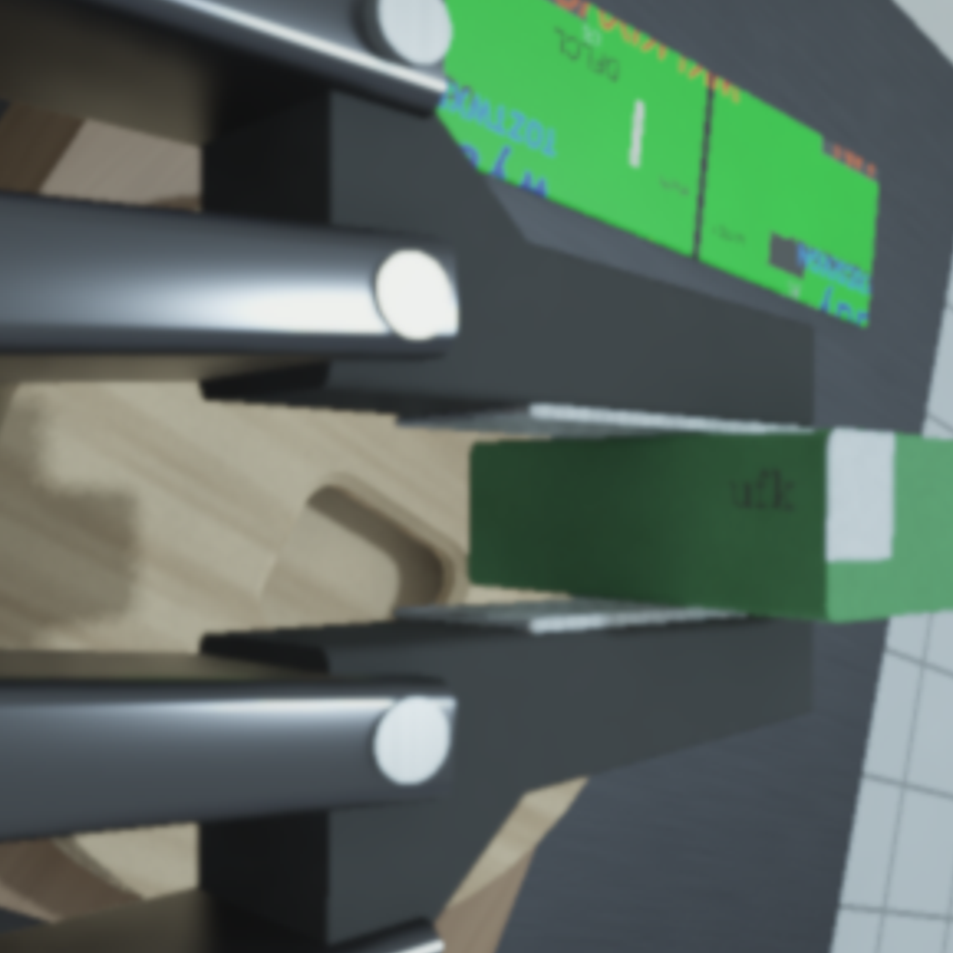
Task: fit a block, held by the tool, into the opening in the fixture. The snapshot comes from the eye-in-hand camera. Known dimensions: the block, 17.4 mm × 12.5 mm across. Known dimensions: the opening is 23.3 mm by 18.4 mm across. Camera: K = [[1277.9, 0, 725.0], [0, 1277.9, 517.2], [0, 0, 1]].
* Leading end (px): (547, 514)
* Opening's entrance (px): (370, 587)
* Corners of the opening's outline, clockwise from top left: (327, 471), (471, 564), (411, 697), (254, 615)
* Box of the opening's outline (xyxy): [254, 471, 471, 697]
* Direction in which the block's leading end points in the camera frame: [-0.74, -0.02, 0.68]
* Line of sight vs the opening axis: 33 deg
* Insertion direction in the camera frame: [-0.74, 0.00, 0.67]
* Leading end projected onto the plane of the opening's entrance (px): (289, 514)
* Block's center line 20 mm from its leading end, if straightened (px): (712, 514)
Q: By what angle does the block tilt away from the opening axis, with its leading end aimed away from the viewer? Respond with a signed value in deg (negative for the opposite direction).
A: 1
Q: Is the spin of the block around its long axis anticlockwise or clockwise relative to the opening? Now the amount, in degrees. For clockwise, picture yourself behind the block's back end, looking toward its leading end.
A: Anticlockwise, 29 deg
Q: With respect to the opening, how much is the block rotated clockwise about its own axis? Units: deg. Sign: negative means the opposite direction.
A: -29
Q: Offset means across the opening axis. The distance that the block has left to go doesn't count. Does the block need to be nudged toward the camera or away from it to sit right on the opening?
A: Away from it
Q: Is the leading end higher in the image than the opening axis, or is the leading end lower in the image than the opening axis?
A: Higher
